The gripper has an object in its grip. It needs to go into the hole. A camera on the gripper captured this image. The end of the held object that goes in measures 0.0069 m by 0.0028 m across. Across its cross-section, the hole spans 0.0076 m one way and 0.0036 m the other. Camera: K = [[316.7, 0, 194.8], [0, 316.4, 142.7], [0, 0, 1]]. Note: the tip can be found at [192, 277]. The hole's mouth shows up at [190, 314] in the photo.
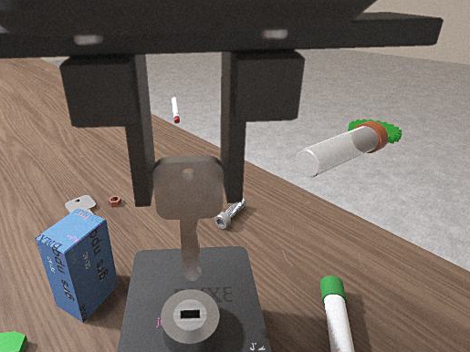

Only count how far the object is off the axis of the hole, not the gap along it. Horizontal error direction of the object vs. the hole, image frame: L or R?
R

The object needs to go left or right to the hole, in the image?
Left

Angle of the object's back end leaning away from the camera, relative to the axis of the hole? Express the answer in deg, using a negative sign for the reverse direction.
0

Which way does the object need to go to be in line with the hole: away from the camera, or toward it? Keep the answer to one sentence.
It needs to go toward the camera.

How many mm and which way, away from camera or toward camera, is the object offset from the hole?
4 mm away from the camera.
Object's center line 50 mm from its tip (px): [187, 160]
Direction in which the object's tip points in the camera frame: [0.02, 0.90, 0.44]
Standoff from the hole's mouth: 15 mm
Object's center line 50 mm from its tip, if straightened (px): [187, 160]
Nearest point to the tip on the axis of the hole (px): [188, 286]
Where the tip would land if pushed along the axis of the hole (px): [193, 305]
